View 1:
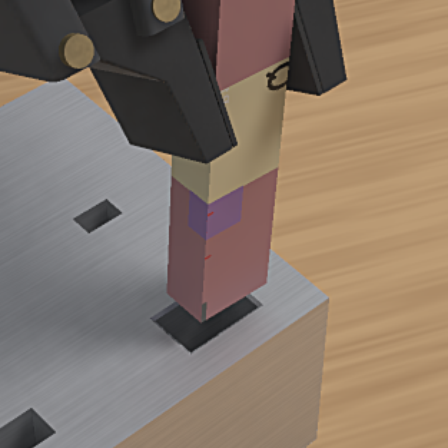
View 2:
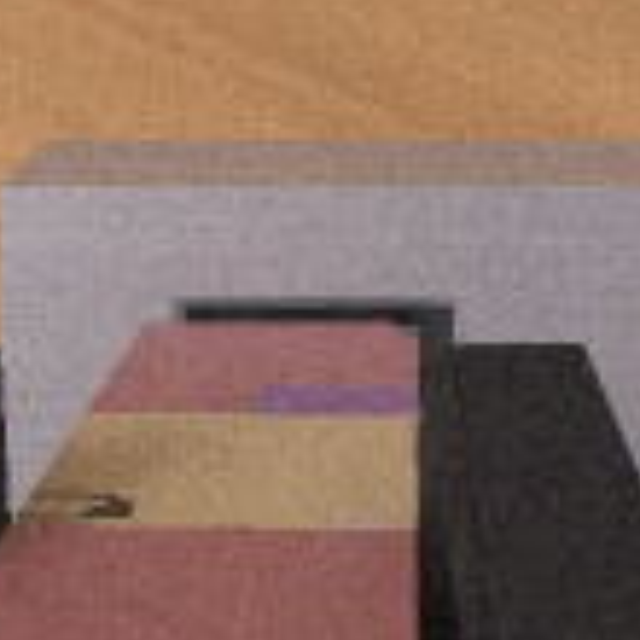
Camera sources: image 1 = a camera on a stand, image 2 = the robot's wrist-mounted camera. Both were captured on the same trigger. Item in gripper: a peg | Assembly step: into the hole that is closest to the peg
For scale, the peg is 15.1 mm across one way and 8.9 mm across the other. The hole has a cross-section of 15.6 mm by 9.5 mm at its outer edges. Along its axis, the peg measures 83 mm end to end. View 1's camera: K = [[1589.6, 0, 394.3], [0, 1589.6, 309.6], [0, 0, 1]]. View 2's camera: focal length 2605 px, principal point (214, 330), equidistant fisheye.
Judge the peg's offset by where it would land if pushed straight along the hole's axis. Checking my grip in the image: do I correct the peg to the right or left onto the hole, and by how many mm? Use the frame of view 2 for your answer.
Right, 2.3 mm
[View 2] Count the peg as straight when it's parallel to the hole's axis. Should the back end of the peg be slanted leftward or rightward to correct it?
It should be slanted rightward.
